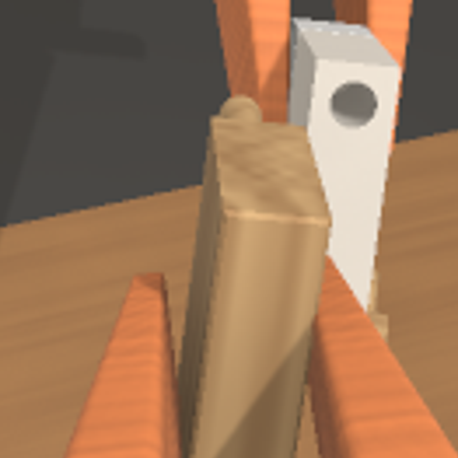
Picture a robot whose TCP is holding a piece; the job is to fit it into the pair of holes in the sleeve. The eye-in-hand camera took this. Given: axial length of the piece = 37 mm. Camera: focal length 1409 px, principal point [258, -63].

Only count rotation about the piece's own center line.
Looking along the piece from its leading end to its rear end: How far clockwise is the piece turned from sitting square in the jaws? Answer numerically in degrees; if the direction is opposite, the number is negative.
-12
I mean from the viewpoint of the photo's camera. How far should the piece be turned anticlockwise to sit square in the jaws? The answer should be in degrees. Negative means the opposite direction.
12
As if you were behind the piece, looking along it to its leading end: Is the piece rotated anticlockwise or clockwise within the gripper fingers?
clockwise
